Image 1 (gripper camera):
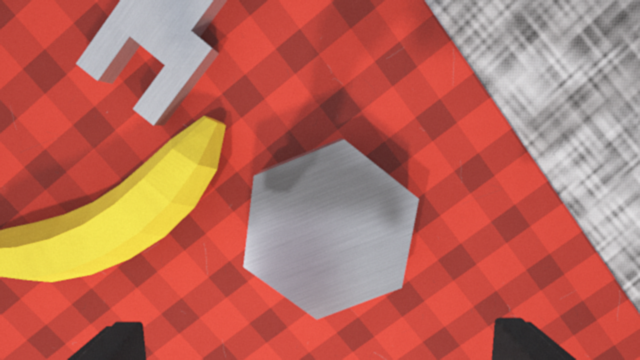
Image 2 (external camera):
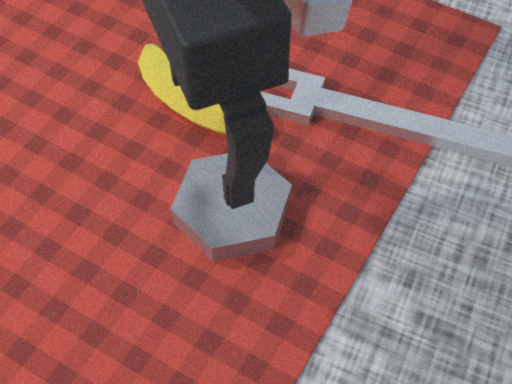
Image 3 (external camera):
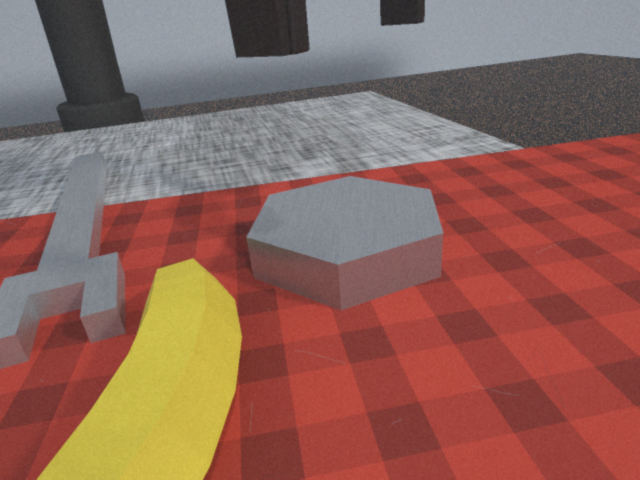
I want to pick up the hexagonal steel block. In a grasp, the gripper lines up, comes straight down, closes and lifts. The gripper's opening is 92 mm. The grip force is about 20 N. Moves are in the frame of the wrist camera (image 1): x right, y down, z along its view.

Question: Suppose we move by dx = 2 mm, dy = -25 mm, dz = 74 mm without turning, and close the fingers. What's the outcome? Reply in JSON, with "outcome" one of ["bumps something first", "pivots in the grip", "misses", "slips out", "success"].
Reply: {"outcome": "success"}

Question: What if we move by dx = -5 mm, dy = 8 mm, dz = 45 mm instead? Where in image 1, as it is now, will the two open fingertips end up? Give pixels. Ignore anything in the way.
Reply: (192, 313) and (423, 311)

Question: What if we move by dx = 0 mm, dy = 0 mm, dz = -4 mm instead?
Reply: (138, 358) and (499, 354)

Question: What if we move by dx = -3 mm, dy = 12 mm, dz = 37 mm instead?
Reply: (189, 331) and (434, 329)

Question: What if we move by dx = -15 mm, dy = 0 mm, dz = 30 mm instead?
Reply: (147, 308) and (407, 305)

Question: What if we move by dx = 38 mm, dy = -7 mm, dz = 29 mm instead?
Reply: (296, 288) and (558, 286)

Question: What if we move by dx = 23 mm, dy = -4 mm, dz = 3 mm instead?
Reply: (235, 331) and (568, 327)

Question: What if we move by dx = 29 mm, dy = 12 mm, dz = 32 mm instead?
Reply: (272, 340) and (528, 338)
